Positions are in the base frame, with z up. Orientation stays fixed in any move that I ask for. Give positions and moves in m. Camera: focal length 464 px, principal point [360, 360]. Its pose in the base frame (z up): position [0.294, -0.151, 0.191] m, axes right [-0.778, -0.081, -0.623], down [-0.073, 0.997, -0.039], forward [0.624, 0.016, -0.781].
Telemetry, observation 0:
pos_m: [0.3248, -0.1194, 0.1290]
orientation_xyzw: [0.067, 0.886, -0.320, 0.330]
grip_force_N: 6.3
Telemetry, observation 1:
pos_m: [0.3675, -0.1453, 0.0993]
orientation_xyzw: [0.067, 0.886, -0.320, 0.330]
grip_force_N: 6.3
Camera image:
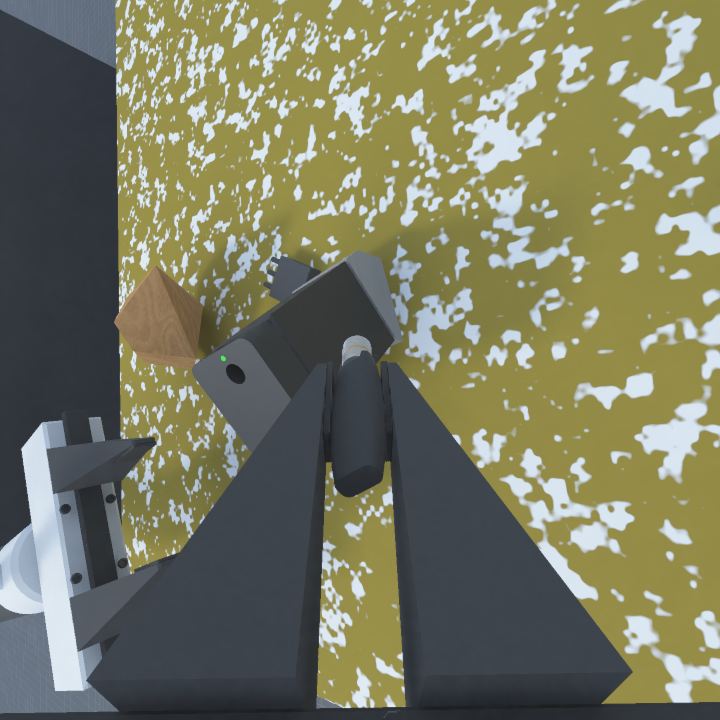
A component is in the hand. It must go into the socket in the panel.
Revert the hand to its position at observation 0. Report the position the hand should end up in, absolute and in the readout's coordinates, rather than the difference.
[0.3248, -0.1194, 0.1290]
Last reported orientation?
[0.067, 0.886, -0.320, 0.330]
